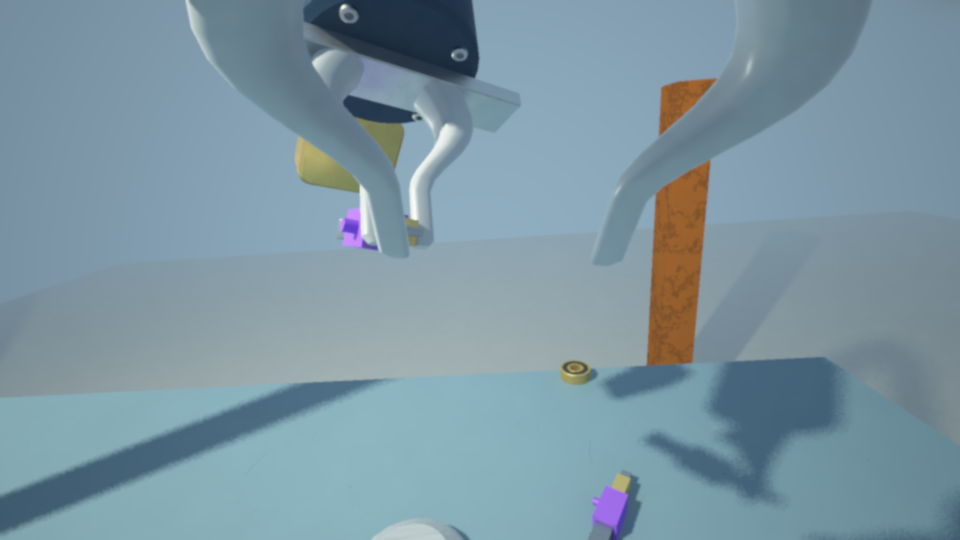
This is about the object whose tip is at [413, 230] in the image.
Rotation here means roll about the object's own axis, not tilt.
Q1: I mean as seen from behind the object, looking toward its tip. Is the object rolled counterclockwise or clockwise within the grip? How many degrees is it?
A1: counterclockwise, 4.8 degrees

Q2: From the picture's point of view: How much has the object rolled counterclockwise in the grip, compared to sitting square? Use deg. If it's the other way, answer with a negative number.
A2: -4.8

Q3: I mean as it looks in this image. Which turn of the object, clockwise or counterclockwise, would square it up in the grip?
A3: counterclockwise

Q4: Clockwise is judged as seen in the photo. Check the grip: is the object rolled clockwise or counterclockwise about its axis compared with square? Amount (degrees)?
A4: clockwise, 4.8 degrees
